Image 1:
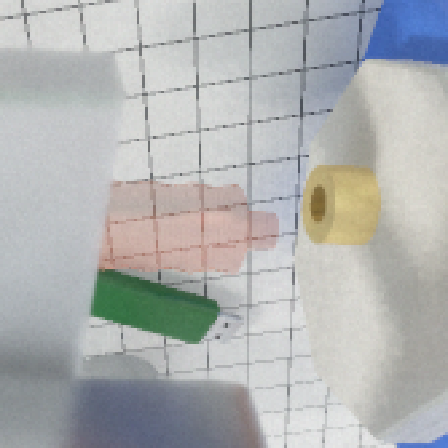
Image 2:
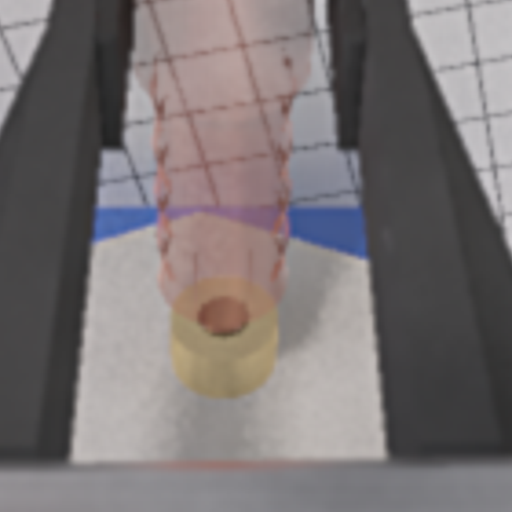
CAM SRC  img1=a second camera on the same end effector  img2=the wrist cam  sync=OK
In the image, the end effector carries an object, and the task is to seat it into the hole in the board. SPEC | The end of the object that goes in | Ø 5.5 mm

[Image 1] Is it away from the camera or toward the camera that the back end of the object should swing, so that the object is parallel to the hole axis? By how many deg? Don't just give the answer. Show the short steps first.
Tip at (272, 230)
20 mm back along its center line: (135, 225)
If it were straight, that would be at (135, 225)
The difference has a component of 0.0 px toward the camera
At about 1.43 px/mm, that's 0.0 / 1.43 = 0.0 mm
Its back end leans asin(0.0 / 20) = 0° that way
Answer: 0°
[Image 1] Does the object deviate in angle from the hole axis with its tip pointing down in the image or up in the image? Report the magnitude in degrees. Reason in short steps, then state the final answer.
Tip at (272, 230)
20 mm back along its center line: (135, 225)
If it were straight, that would be at (135, 225)
The difference has a component of 0.0 px down in the image
At about 6.97 px/mm, that's 0.0 / 6.97 = 0.0 mm
Its back end leans asin(0.0 / 20) = 0° that way
Answer: 0°
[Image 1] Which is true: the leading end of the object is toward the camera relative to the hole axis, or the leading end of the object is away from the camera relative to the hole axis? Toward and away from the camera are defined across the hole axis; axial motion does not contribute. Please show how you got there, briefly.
Image 1: tip at (272, 230), hole at (318, 204)
Image 2: tip at (222, 312), hole at (223, 316)
Let g be the gap along the axis, d the offset away from image 1's camera, and s the offset downward in image 1
s ≈ 4.2 mm
In image 1 it looks 6.0 mm out along the axis: 0.92 g + 0.39 d - 0.01 s = 6.0
In image 2 it looks -0.1 mm across the axis (right is positive): -0.59 d - 0.81 s = -0.1
Solving: g = 8.9 mm, d = -5.6 mm
Answer: Toward
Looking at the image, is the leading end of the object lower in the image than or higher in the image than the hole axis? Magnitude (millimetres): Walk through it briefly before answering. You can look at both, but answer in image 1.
Tip at (272, 230), hole at (318, 204)
Gap along the axis ≈ 9.0 mm
Pushed straight in, it lands at (332, 232)
Its miss has a component of 28.0 px down in the image
Scale that way ≈ 6.71 px/mm
Offset = 28.0 / 6.71 = 4.2 mm
Answer: Lower, 4.2 mm
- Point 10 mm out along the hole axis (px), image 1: (253, 201)
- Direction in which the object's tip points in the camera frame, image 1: [1.00, 0.04, 0.07]
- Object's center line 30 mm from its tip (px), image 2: (222, 94)
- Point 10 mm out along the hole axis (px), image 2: (223, 255)
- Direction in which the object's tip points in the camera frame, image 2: [-0.03, 0.79, 0.61]
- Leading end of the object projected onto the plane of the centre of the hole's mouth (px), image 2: (222, 367)
